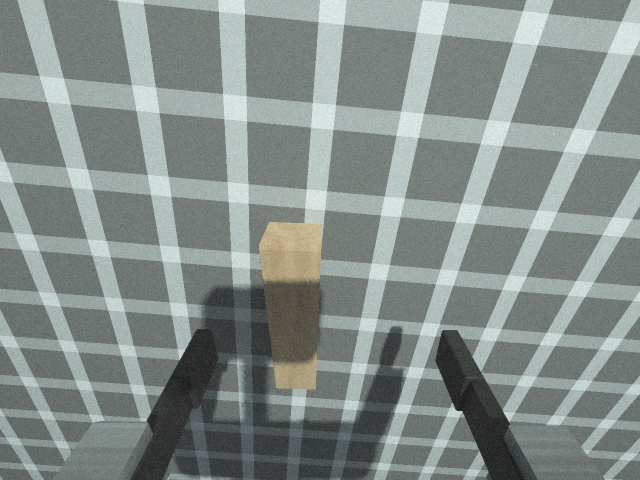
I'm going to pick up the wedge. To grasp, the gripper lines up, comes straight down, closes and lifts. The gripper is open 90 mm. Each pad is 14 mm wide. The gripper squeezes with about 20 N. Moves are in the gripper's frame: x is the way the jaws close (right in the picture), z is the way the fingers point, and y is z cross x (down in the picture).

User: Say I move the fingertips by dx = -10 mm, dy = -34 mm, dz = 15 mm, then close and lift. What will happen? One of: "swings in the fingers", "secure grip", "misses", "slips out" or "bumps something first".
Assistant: misses

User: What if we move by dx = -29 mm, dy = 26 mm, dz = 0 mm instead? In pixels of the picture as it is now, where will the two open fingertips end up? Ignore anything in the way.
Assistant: [161, 386] and [362, 387]

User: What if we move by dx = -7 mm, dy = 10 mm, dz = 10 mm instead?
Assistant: [210, 344] and [410, 345]
